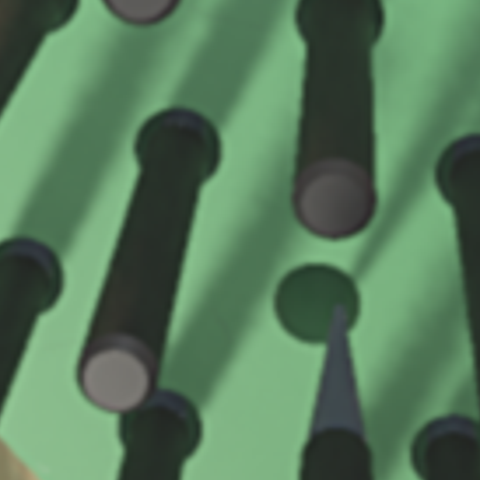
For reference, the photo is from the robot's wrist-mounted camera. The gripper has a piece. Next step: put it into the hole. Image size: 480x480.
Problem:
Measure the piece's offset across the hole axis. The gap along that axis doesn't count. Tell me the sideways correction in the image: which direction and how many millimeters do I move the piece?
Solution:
Left, 2.8 mm
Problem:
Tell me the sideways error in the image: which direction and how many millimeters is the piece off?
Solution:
Right, 2.8 mm
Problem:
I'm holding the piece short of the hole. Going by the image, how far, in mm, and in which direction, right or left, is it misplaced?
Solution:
2.8 mm, right
